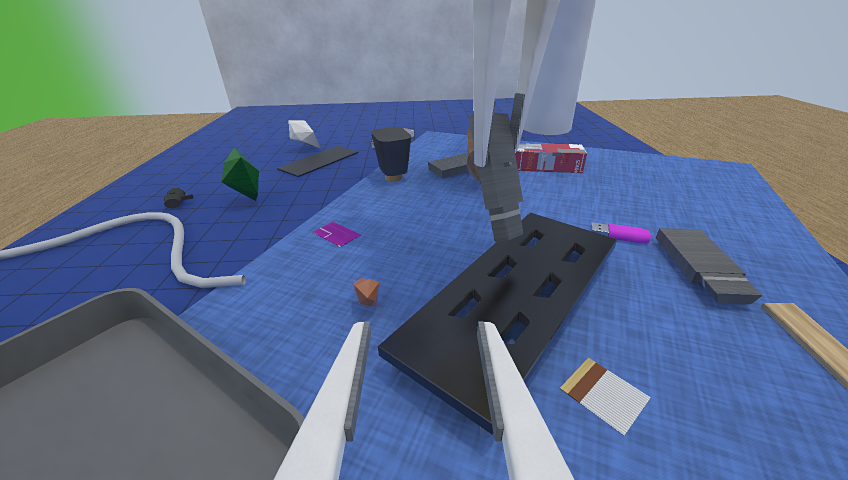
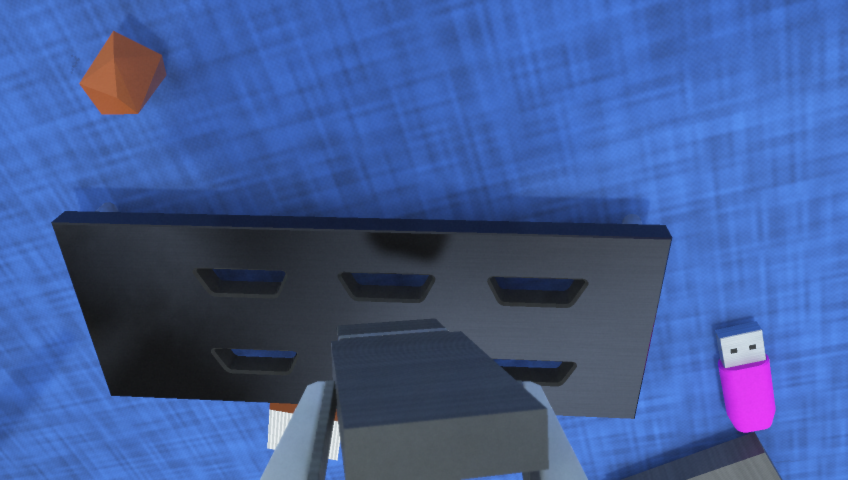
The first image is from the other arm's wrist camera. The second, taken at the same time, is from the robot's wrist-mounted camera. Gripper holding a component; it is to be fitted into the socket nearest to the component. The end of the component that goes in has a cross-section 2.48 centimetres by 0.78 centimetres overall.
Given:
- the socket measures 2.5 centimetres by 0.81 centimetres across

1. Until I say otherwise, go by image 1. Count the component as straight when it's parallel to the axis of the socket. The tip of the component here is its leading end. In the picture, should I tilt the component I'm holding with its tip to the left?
Yes
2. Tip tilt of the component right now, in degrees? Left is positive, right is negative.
-17°
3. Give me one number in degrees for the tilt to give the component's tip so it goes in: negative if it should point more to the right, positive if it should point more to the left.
+17°
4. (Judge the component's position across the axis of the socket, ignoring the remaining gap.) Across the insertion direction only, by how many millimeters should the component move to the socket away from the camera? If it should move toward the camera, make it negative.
-2.1 mm
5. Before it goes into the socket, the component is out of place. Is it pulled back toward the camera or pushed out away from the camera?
Pushed out
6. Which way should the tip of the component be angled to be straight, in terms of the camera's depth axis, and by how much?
Away from the camera, 25°
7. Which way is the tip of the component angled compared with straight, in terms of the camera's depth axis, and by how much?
Toward the camera, 25°
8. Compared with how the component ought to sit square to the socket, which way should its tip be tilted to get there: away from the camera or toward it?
Away from the camera
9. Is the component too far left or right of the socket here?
right
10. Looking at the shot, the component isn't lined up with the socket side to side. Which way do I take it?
Left
